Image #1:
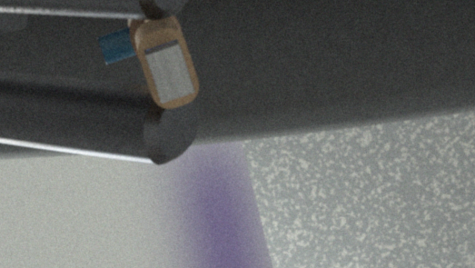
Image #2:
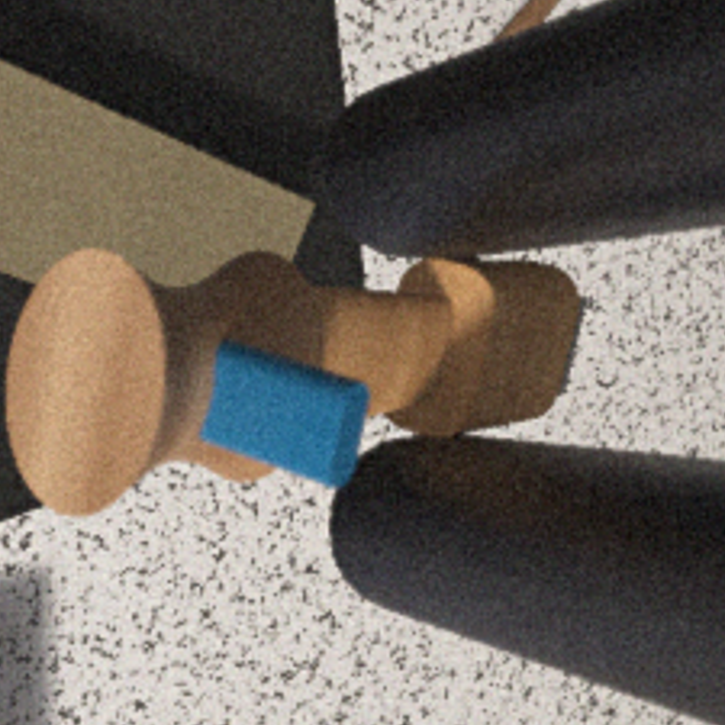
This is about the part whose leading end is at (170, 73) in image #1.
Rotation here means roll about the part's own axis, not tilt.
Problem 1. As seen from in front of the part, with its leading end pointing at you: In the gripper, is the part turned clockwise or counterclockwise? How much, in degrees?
16° counterclockwise
